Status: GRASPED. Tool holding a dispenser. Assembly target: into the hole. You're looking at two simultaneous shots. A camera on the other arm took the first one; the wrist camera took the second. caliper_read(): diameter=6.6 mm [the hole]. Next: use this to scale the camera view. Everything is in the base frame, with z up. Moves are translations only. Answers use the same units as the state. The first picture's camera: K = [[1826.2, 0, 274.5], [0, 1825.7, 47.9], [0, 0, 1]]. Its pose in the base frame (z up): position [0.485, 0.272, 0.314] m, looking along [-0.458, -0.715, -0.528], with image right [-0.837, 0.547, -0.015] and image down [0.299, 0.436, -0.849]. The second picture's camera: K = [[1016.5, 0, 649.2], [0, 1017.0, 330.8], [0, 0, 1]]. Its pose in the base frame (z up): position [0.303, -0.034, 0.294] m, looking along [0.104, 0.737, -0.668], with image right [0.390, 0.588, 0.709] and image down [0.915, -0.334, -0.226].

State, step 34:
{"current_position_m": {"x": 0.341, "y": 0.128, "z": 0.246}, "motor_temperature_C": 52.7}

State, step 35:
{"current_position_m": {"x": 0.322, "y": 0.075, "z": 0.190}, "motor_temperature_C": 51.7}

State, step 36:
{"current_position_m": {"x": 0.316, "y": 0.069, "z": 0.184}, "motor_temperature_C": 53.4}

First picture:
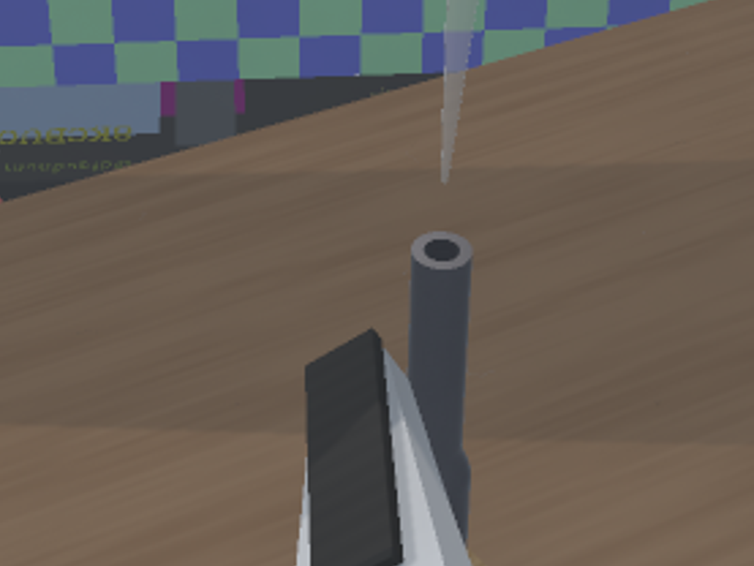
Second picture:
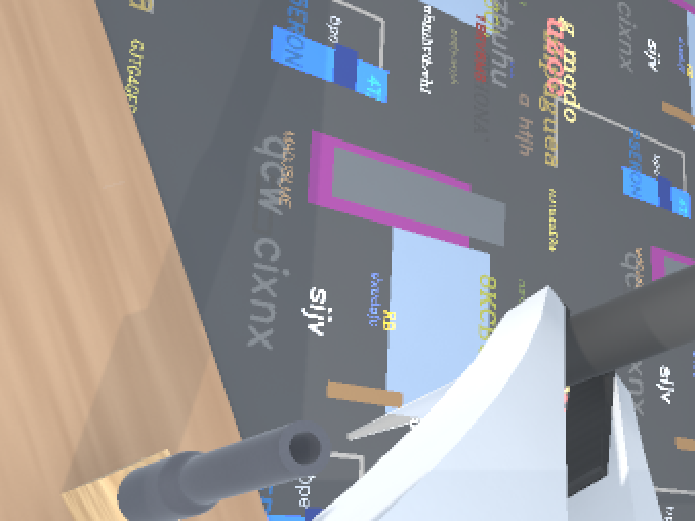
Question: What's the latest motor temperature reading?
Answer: 53.4 C

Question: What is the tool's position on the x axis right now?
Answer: 0.316

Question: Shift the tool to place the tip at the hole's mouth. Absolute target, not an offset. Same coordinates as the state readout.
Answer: {"x": 0.315, "y": 0.068, "z": 0.168}

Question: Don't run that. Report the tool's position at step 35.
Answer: {"x": 0.322, "y": 0.075, "z": 0.190}
